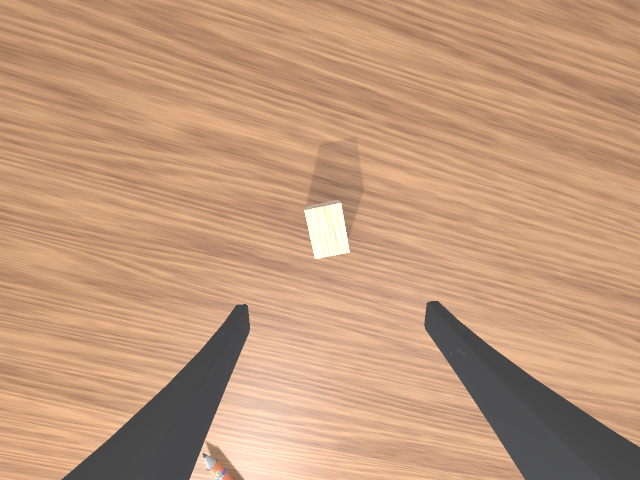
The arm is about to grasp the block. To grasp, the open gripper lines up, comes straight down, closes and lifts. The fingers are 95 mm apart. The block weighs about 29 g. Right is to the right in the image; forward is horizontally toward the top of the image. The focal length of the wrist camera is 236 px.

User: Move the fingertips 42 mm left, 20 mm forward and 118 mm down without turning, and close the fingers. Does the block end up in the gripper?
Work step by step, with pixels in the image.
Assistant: Open fingertips: (237, 230) and (333, 229)
Their height above the table: 17 mm
Way in: a finger hits the block at (333, 225).
Answer: No

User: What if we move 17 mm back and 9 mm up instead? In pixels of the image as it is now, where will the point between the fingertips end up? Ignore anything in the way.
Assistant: (338, 353)

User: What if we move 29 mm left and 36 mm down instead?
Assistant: (290, 286)
